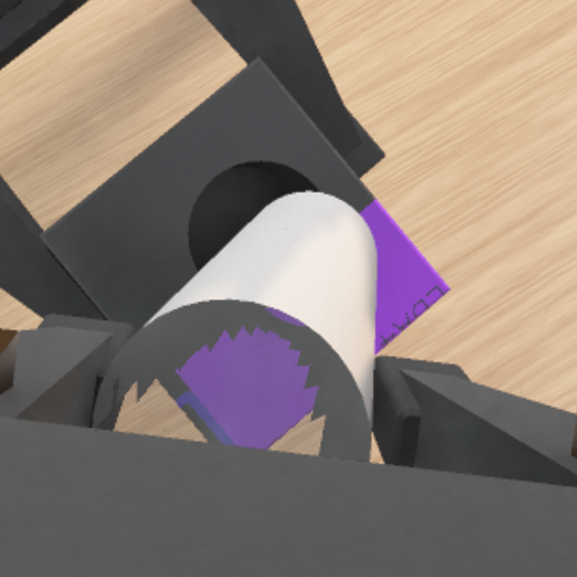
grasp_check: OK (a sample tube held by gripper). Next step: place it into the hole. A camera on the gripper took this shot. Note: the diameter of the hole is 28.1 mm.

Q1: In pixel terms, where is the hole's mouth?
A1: [261, 233]

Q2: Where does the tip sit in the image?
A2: [309, 258]

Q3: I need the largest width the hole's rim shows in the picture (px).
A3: 146 px

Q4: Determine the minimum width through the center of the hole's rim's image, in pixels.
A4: 144 px

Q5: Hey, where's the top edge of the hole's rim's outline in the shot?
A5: [260, 160]

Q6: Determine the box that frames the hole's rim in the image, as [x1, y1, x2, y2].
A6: [188, 160, 333, 307]

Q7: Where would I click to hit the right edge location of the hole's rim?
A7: [333, 233]

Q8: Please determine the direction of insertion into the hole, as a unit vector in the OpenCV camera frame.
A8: [-0.08, 0.08, 0.99]

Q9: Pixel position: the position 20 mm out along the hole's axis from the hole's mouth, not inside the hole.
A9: [272, 238]

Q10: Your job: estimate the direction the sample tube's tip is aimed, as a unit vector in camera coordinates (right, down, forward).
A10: [0.13, -0.02, 0.99]

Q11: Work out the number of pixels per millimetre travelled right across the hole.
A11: 5.2

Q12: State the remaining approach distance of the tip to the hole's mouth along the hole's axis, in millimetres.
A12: Unclear from nearly end-on: about 3 to 24 mm. A side view would settle it.

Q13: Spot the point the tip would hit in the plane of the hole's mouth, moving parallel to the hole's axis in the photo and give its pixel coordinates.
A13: [303, 255]

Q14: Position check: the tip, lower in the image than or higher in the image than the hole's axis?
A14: lower

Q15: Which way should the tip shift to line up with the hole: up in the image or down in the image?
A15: up

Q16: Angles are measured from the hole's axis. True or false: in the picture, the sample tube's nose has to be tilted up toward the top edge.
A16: False

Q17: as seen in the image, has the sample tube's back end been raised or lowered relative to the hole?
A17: it's been lowered.

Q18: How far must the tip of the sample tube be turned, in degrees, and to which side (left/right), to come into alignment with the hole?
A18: 12 degrees, left

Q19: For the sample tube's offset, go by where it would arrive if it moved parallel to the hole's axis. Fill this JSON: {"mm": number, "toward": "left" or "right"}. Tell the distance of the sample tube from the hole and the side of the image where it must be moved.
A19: {"mm": 8, "toward": "left"}

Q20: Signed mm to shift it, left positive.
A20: 8 mm
